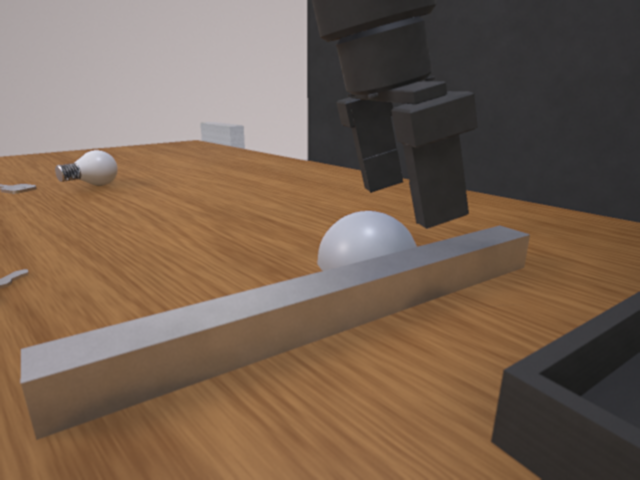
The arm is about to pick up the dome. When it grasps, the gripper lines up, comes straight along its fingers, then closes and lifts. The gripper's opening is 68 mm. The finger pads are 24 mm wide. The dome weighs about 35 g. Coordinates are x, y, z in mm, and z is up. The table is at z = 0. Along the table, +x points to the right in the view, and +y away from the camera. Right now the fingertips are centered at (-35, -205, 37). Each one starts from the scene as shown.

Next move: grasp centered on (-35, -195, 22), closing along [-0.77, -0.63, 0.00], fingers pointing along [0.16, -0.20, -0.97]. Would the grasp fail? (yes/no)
yes

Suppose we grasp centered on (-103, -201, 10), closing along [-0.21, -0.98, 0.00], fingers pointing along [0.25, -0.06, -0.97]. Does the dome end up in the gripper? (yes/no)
no

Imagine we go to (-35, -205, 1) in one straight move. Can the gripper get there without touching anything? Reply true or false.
false

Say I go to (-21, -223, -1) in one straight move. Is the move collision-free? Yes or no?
No
